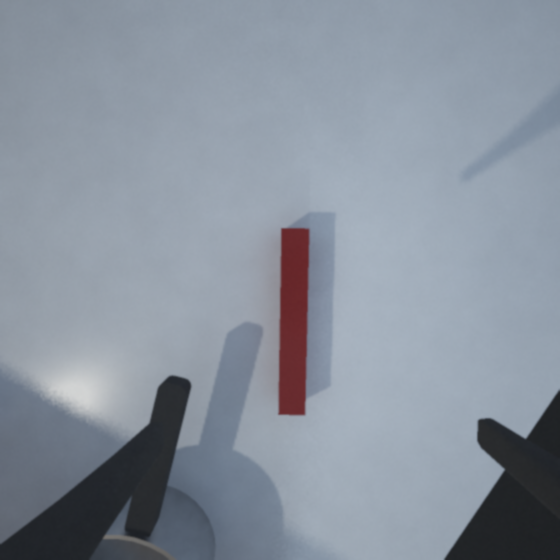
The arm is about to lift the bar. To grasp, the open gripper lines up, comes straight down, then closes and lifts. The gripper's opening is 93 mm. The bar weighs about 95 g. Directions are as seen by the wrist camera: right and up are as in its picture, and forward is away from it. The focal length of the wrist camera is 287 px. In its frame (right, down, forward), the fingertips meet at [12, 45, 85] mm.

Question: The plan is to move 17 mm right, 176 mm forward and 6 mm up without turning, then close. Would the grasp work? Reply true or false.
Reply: true

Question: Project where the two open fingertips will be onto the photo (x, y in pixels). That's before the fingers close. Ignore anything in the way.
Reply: [260, 324] and [362, 322]

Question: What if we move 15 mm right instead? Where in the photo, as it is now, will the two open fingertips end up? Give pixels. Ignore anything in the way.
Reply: [213, 434] and [527, 431]

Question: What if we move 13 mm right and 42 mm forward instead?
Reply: [231, 383] and [442, 380]

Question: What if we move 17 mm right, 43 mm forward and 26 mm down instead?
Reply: [240, 440] and [449, 438]
